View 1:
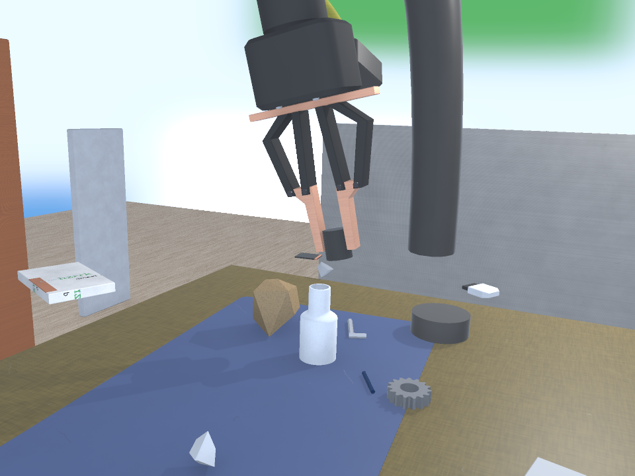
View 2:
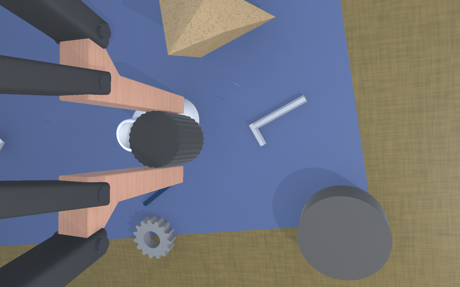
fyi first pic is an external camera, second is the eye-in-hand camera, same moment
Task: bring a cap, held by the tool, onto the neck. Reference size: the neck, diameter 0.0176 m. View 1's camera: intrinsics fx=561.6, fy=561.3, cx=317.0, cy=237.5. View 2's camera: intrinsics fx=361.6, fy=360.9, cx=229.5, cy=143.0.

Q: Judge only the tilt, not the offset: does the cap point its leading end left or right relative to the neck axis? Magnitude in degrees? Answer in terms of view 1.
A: right, 10°

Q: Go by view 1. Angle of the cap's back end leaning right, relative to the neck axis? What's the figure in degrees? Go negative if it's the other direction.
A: -10

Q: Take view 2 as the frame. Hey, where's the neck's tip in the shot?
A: [130, 135]

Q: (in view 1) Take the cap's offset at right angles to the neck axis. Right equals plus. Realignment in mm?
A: -15.4 mm

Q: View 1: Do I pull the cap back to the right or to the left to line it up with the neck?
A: left

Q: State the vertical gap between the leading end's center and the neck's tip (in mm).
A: 15.5 mm

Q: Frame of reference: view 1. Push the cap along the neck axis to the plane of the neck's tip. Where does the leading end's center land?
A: [338, 275]

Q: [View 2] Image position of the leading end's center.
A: [180, 139]

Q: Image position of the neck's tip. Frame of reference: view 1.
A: [319, 286]

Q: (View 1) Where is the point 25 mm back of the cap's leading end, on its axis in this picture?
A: [335, 229]

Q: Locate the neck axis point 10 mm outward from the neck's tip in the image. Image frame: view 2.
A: [119, 139]

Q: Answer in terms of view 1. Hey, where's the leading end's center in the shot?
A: [339, 258]

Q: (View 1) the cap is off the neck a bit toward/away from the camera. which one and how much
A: away, 33.1 mm

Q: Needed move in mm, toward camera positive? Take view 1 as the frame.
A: 33.1 mm

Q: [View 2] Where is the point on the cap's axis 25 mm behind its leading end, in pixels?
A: [154, 139]

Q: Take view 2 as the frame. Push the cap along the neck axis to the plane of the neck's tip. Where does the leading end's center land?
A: [193, 133]

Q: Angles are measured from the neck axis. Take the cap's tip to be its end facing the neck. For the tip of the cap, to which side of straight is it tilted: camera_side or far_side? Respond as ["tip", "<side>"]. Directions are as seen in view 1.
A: ["tip", "camera_side"]

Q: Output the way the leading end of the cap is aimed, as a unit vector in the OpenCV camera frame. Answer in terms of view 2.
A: [0.29, -0.01, 0.96]

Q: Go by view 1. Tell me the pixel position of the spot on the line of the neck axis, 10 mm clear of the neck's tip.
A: [320, 274]

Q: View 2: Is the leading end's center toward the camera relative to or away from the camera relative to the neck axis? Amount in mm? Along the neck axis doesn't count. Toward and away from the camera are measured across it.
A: toward, 34.9 mm

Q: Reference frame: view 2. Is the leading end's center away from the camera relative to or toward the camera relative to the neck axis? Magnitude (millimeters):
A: toward, 34.9 mm
